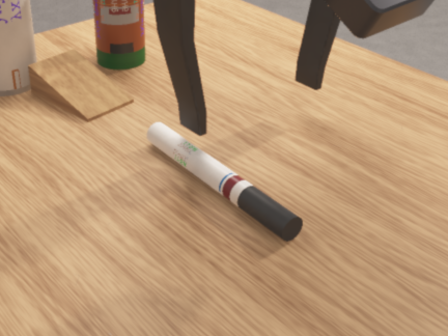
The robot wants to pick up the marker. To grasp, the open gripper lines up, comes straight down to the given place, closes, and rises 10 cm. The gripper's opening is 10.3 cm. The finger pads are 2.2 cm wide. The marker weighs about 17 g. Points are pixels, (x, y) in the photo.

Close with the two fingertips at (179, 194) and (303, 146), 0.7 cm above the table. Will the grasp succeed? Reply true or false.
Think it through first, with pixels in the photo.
Way in: clear.
The fingers overlap it by 0.9 cm from their tips.
Width at the pads: 1.5 cm
Once gripped, the pads press on it head-on.
Weight: about 17 g
Center of mass: (217, 176), 0.1 cm horizontally from the middle of where it's gripped
The pads can hold that.
Answer: true
